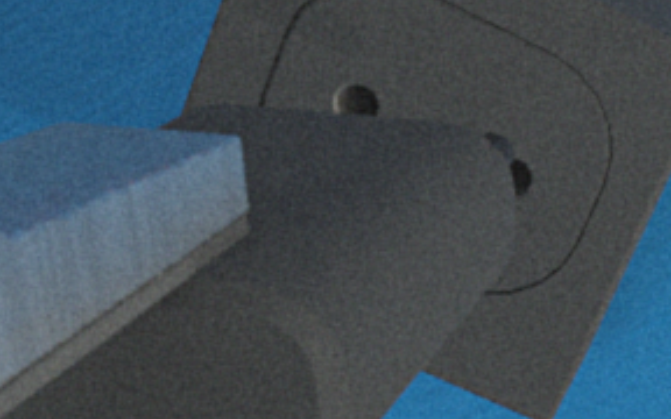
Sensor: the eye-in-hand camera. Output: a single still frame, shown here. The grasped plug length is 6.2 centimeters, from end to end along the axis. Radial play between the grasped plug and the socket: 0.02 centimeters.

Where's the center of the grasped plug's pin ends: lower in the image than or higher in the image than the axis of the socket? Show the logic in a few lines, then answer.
Leading end at (408, 143), socket at (434, 142)
Gap along the axis ≈ 12.8 mm
Pushed straight in, it lands at (440, 120)
Its miss has a component of 21.7 px toward the top of the picture
Scale that way ≈ 8.49 px/mm
Offset = 21.7 / 8.49 = 2.6 mm
Answer: Higher
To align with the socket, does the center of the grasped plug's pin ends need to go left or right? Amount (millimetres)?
Left, 1.0 mm
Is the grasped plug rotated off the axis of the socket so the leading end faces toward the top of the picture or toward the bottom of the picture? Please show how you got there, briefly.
Leading end at (408, 143)
50 mm back along its center line: (182, 324)
If it were straight, that would be at (215, 284)
The difference has a component of 41.2 px toward the bottom of the picture
At about 12.51 px/mm, that's 41.2 / 12.51 = 3.3 mm
Its back end leans asin(3.3 / 50) = 4° that way, so its leading end points toward the top of the picture
Answer: Up
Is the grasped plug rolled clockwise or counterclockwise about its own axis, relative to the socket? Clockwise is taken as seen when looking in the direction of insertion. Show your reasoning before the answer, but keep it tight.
Across its leading end, its midline runs from (407, 125) to (409, 162)
Matched to the socket, that would run from (414, 127) to (401, 160)
So it's rolled about 23° counterclockwise
Answer: Counterclockwise
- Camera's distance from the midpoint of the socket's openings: 18.3 cm
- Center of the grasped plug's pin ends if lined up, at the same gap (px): (402, 167)
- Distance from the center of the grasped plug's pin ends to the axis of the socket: 2.7 mm
